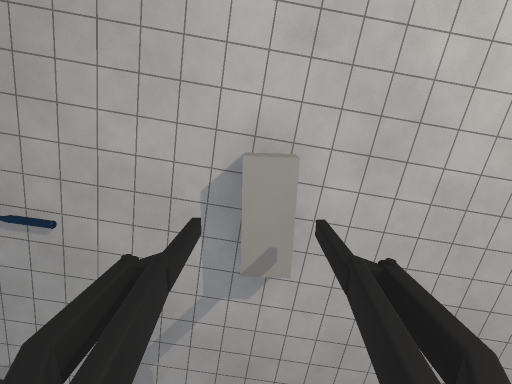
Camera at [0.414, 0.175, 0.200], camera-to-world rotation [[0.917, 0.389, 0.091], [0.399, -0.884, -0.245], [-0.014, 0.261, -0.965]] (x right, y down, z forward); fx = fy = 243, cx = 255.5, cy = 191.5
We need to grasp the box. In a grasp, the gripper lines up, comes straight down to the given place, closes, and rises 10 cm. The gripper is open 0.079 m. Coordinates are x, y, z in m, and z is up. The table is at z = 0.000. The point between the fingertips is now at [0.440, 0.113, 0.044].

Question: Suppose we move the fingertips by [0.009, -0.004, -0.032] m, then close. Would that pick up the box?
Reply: Yes

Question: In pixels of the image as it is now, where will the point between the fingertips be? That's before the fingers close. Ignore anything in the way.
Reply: [266, 218]

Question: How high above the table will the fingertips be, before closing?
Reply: 0.012 m
